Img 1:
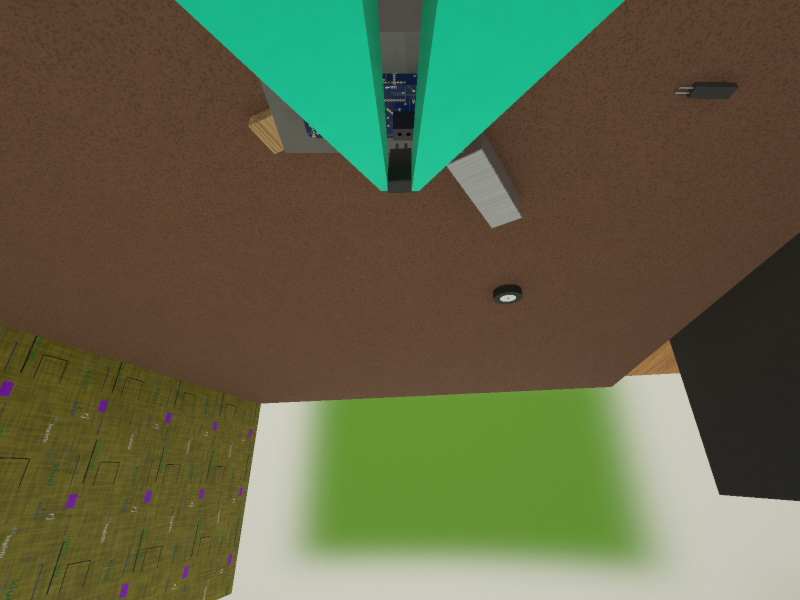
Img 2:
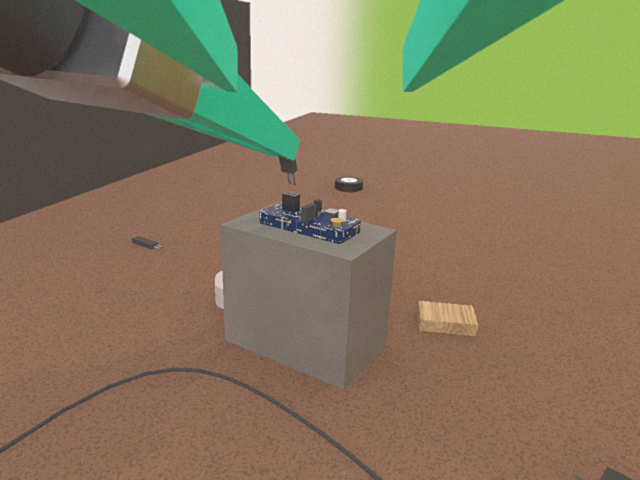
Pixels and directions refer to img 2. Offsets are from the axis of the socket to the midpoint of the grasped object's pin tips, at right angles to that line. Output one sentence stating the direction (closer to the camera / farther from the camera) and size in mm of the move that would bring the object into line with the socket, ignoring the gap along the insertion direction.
Move it 1.0 mm farther from the camera.

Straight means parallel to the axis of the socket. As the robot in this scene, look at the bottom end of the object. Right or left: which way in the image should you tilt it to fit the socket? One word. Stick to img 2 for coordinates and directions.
left

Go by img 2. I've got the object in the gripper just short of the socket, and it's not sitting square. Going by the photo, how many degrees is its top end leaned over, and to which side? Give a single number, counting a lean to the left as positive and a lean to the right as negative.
10°

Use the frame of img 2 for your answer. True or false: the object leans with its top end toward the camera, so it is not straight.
True

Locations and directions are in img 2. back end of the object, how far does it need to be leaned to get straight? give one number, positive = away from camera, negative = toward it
+18°

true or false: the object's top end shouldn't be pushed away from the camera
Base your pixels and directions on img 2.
false
